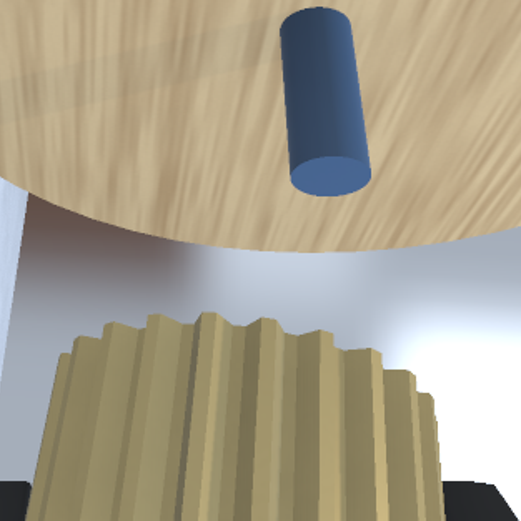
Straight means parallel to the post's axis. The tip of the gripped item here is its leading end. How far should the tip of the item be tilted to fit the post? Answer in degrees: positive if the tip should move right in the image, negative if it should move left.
-5°
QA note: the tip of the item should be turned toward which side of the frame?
Left
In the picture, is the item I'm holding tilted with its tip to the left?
No
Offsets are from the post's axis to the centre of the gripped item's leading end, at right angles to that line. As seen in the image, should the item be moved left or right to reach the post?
Right
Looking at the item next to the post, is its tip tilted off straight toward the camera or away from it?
Its tip is tilted off away from the camera.
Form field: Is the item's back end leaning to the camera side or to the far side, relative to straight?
The back end leans 5° to the camera side.
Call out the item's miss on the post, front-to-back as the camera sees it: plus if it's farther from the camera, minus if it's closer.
-15 mm
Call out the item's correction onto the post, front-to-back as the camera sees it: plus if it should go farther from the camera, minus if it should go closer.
+15 mm
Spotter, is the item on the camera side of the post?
Yes
